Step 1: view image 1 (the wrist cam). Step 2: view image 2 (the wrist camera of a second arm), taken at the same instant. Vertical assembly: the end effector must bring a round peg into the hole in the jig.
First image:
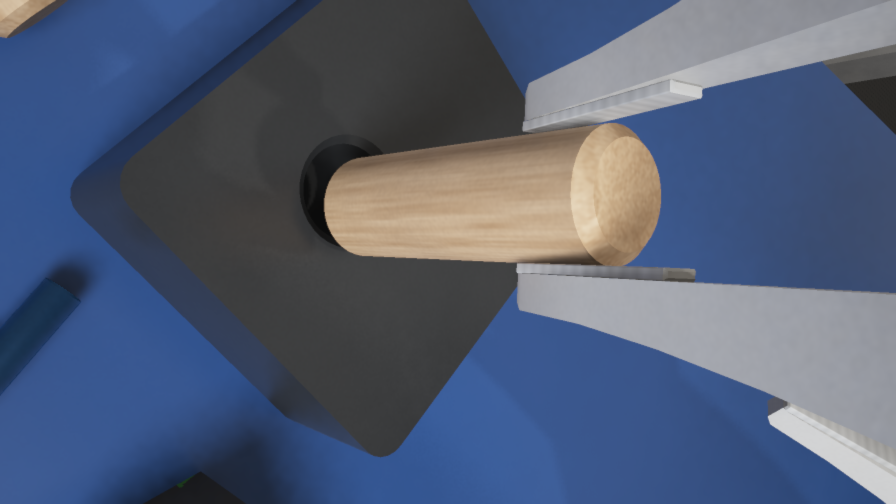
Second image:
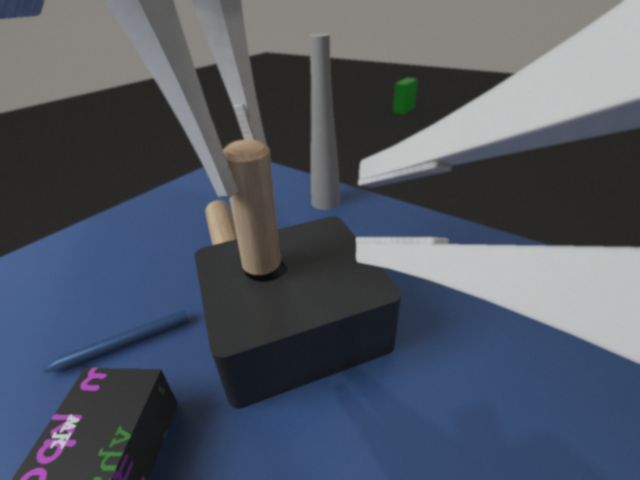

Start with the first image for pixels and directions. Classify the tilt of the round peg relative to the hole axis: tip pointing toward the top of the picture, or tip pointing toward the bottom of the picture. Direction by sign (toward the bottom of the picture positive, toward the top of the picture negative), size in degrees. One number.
-1

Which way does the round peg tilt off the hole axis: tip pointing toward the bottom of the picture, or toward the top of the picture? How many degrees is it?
1° up

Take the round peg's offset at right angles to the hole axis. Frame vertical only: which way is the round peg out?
Toward the bottom

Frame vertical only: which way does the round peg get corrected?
Toward the top

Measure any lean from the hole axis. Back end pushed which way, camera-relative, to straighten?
Toward the camera.

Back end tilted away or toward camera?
away

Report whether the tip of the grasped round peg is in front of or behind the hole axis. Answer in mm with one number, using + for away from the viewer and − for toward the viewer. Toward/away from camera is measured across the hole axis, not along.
-0.5
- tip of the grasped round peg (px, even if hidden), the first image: (361, 207)
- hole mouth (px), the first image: (351, 191)
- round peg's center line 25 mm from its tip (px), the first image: (443, 203)
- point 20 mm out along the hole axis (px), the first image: (408, 185)
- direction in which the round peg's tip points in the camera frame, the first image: [-0.66, -0.02, 0.75]
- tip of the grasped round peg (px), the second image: (261, 264)
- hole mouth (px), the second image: (266, 266)
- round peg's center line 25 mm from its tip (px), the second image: (256, 224)
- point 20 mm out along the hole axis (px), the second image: (261, 235)
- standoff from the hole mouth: 4.0 mm
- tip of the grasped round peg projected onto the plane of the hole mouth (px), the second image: (262, 270)
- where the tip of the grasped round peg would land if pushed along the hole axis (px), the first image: (350, 207)
